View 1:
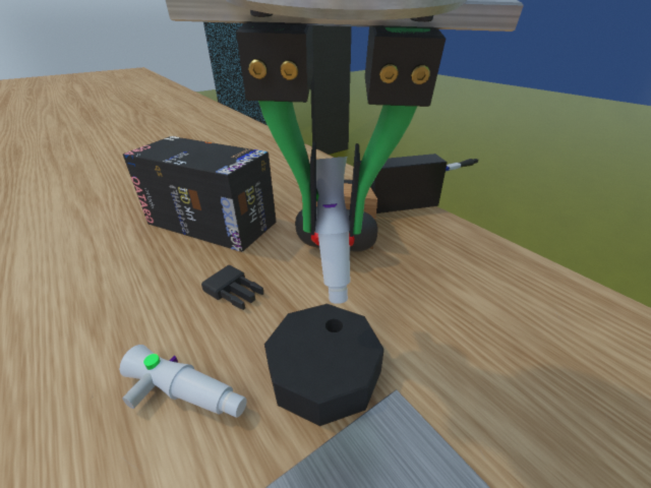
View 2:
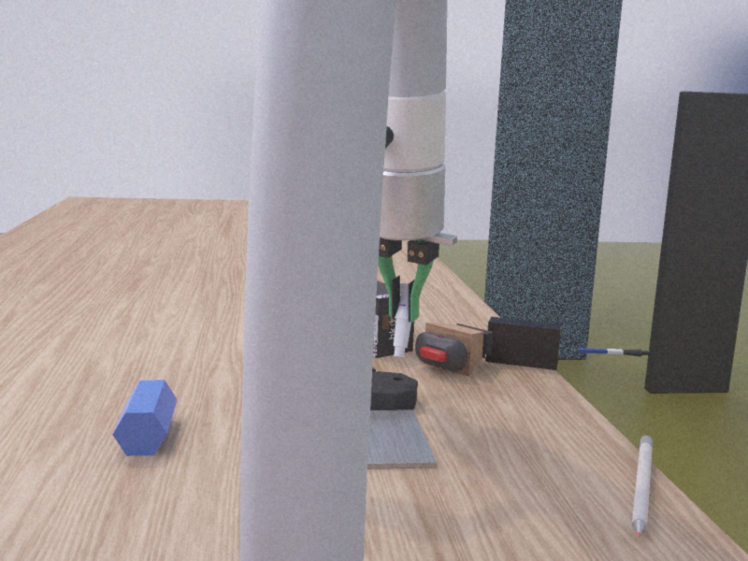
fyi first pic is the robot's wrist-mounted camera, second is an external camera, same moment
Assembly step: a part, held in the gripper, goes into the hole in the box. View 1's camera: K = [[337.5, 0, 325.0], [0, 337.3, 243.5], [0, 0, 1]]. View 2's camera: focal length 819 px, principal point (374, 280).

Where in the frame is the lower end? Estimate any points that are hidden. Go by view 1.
(338, 299)
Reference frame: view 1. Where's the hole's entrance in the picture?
(334, 325)
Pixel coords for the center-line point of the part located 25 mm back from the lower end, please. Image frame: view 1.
(334, 243)
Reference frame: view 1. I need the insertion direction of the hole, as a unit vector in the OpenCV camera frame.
[0.01, 0.82, 0.57]
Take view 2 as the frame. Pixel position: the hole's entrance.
(397, 379)
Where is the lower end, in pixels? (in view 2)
(398, 356)
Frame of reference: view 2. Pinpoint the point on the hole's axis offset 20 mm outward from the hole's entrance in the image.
(399, 355)
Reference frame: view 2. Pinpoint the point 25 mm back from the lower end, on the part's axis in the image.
(403, 326)
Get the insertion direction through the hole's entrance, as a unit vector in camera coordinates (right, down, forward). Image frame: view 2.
[-0.04, 0.97, 0.22]
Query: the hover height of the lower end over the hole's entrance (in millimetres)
20.9
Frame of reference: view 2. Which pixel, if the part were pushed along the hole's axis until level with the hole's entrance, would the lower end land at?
(397, 380)
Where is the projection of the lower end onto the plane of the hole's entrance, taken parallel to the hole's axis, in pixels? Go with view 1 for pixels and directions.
(338, 332)
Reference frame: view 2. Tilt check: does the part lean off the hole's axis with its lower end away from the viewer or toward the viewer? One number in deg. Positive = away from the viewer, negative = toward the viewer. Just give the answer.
-21
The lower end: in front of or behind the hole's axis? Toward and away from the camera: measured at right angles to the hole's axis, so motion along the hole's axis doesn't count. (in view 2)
In front
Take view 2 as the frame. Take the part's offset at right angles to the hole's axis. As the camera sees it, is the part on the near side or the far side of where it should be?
the near side
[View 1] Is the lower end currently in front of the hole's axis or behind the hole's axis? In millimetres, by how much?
4.1 mm in front
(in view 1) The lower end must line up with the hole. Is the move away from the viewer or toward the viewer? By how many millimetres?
4.1 mm away
